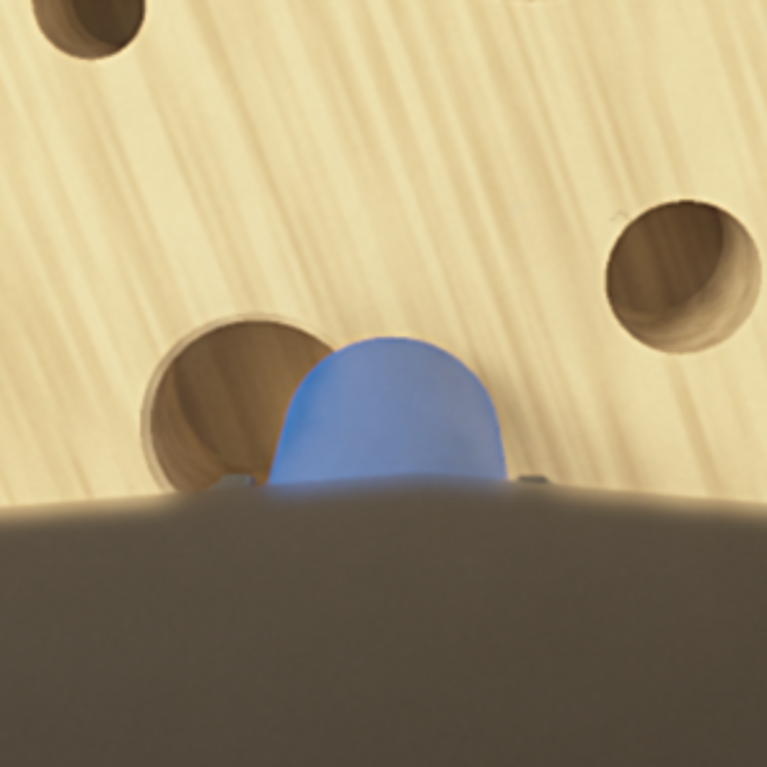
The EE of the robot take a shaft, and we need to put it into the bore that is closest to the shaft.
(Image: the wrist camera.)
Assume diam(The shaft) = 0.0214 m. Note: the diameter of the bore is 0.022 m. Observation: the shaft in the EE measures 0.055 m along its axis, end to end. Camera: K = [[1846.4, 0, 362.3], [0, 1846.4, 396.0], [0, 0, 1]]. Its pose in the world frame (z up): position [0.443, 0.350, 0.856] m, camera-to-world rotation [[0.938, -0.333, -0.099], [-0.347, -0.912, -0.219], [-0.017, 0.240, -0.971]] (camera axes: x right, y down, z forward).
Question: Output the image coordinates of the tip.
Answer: (391, 442)
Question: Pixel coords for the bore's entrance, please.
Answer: (258, 428)
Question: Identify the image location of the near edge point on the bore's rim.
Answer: (272, 322)
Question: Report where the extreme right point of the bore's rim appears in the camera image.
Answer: (366, 444)
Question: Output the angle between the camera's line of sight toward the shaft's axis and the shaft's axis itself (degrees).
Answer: 15°
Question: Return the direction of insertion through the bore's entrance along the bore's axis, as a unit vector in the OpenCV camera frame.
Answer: [0.02, -0.24, 0.97]
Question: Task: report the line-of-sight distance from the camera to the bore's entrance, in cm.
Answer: 18.5 cm
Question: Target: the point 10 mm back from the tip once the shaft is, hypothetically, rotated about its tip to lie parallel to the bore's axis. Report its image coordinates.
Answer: (391, 470)
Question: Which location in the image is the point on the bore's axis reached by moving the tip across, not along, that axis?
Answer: (255, 436)
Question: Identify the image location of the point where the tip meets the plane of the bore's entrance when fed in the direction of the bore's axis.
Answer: (391, 434)
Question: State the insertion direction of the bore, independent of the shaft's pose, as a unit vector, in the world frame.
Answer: [0.00, 0.00, -1.00]
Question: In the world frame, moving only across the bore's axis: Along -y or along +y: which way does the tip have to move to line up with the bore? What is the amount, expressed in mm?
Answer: +y, 5.2 mm
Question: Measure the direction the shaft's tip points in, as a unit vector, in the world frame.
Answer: [0.01, -0.01, -1.00]
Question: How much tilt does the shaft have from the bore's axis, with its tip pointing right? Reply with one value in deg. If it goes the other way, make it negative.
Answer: 1
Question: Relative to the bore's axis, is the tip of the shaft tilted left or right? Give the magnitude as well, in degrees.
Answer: right, 1°
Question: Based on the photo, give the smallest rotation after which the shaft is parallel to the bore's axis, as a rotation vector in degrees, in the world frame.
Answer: [0, 1, 0]
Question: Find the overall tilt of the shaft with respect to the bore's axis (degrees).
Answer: 1°
